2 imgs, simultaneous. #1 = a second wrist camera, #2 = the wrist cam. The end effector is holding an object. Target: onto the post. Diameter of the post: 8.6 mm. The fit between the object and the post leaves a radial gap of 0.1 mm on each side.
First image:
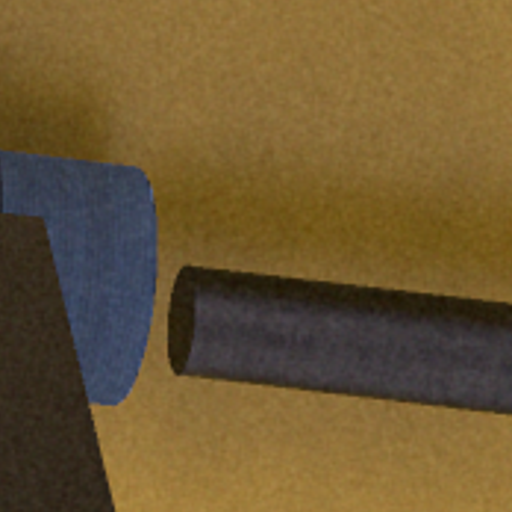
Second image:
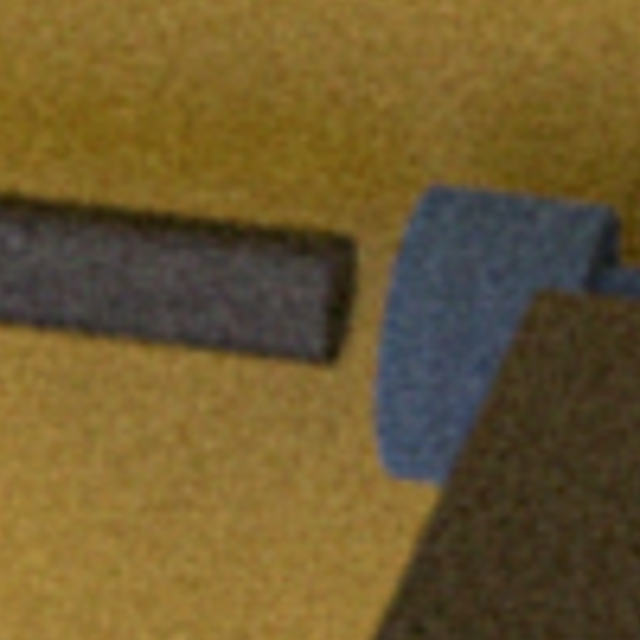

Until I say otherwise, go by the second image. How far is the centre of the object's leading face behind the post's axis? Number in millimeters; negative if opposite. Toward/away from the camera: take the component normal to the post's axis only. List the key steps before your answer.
The second image: leading end at (413, 329), post at (341, 300)
The first image: leading end at (126, 285), post at (181, 319)
Let g be the gap along the axis, d the offset away from the second image's camera, and s the offset downward in the second image
s ≈ 1.3 mm
In the second image it looks 4.7 mm out along the axis: 0.97 g + 0.24 d = 4.7
In the first image it looks -2.1 mm across the axis (down is positive): -0.8 d - 0.61 s = -2.1
Solving: g = 4.4 mm, d = 1.6 mm
Answer: 1.6
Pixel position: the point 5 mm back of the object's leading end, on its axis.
(490, 341)
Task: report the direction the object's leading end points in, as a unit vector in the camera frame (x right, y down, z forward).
[-0.99, -0.13, 0.09]
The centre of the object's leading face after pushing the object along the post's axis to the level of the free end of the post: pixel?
(345, 321)
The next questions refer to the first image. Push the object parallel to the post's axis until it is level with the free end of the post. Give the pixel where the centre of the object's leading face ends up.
(183, 292)
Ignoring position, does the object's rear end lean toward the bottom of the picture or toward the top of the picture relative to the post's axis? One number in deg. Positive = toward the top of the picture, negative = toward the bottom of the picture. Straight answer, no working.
0
